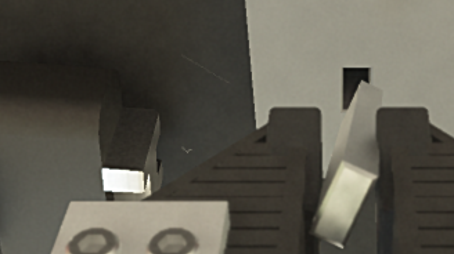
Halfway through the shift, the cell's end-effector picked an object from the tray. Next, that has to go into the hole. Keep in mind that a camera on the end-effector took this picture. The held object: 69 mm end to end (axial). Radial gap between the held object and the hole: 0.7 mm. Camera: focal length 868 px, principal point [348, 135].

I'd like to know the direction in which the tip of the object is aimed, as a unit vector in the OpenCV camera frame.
[0.05, -0.20, 0.98]
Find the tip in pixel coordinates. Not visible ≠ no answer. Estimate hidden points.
[361, 106]
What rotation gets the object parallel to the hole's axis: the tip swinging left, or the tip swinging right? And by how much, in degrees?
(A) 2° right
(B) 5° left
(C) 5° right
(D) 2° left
D
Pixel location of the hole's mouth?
[356, 90]
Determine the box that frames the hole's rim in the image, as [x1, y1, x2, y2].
[342, 68, 370, 110]
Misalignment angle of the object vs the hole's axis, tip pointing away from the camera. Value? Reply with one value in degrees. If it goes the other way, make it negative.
28
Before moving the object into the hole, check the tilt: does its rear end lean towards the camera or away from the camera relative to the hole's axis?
Towards
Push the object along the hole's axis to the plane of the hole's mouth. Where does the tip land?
[361, 68]
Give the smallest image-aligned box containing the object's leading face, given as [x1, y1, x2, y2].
[344, 83, 379, 130]
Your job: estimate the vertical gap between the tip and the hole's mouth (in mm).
12.7 mm
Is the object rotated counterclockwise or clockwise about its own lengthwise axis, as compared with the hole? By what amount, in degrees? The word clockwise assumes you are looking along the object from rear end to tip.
Clockwise, 24°
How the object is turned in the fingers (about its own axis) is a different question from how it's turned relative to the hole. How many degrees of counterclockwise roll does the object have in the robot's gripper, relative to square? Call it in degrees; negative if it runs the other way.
-24
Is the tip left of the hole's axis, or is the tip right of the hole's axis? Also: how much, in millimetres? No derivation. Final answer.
Right, 1.0 mm
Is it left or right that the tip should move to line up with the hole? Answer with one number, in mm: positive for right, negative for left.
-1.0
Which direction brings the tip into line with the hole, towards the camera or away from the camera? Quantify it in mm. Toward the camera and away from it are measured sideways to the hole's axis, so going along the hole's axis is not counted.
Away, 5.4 mm
